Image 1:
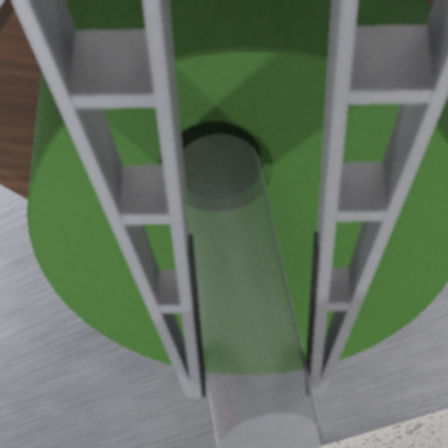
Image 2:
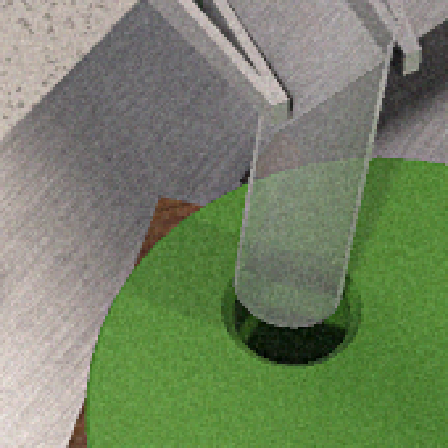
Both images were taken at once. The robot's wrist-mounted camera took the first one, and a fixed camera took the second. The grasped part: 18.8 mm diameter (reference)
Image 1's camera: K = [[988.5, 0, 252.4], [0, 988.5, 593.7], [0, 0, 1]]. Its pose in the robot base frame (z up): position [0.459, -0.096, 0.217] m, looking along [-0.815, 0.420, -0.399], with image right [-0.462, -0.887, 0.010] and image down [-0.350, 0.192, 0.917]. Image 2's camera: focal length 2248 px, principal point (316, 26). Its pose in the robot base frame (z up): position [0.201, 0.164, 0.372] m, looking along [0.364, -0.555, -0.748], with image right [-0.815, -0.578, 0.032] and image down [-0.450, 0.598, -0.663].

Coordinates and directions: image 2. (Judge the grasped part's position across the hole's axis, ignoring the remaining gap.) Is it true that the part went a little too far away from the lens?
Yes
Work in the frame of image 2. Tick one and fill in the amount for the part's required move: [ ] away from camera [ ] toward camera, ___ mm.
Toward camera, 1.8 mm
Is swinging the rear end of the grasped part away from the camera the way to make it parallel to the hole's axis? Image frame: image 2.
No
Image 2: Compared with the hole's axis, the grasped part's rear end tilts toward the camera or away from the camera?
Away
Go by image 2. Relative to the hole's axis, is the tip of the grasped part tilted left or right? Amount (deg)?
6 degrees left
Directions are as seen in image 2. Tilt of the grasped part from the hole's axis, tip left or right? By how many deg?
6 degrees left
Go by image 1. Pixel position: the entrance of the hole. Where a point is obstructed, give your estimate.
(216, 168)
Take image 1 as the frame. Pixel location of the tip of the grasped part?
(215, 170)
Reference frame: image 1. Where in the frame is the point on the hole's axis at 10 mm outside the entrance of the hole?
(215, 204)
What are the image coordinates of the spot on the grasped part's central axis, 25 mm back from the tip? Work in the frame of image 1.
(232, 256)
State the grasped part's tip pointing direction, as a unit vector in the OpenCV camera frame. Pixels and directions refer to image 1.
[-0.15, -0.88, 0.45]
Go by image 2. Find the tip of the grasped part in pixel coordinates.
(287, 289)
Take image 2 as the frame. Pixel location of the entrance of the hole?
(292, 308)
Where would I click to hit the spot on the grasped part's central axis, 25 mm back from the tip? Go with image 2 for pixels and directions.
(305, 187)
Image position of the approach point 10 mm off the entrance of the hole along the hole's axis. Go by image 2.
(293, 274)
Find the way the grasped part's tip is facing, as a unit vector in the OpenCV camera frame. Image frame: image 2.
[-0.13, 0.74, 0.65]
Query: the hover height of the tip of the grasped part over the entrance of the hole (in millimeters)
2.8
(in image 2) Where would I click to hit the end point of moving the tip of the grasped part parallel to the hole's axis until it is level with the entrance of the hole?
(286, 298)
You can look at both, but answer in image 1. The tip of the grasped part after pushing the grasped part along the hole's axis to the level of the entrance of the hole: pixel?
(215, 160)
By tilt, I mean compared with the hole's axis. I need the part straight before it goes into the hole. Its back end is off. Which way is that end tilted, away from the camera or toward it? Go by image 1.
Toward the camera.
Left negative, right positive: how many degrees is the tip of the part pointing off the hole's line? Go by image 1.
-8°
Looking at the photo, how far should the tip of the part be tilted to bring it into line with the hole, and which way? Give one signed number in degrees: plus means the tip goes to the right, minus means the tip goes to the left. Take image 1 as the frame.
8°
